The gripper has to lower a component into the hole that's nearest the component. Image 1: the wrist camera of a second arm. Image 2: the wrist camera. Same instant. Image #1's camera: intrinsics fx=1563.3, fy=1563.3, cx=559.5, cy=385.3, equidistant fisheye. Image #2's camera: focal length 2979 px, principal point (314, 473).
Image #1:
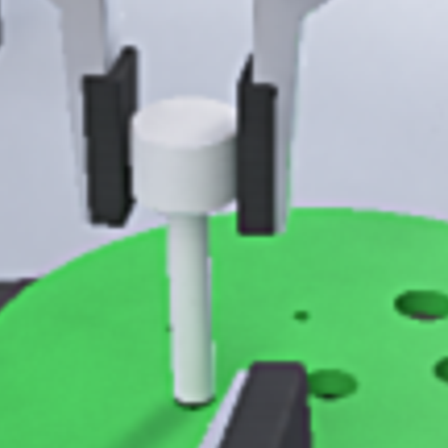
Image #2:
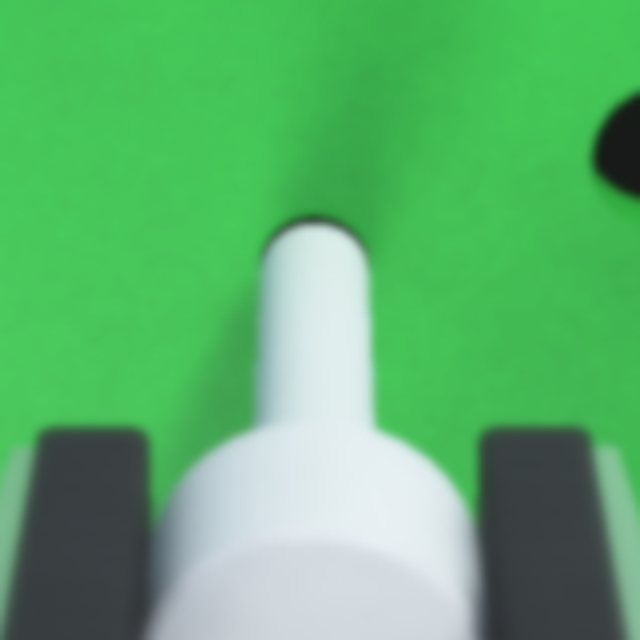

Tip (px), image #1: (194, 391)
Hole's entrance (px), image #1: (194, 398)
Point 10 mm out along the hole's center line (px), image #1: (192, 351)
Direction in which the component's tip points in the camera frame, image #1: [-0.10, 0.82, 0.56]
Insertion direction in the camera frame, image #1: [-0.10, 0.84, 0.53]
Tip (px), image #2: (314, 274)
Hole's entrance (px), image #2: (314, 266)
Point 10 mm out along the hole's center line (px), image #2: (314, 321)
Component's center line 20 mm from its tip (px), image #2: (314, 402)
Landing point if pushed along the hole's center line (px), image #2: (314, 267)
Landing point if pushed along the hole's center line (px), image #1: (194, 398)
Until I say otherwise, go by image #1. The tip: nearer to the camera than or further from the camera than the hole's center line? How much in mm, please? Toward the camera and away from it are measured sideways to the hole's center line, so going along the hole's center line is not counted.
0.0 mm
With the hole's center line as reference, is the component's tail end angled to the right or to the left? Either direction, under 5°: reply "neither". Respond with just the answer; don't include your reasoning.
neither
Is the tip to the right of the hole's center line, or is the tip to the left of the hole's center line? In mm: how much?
0.0 mm
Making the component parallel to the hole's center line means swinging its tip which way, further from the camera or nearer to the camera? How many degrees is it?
2° nearer
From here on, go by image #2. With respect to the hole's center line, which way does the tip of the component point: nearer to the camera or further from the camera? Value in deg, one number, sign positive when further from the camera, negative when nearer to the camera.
-2
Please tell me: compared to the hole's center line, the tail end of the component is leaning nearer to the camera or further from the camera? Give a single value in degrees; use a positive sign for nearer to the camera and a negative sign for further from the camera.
-2
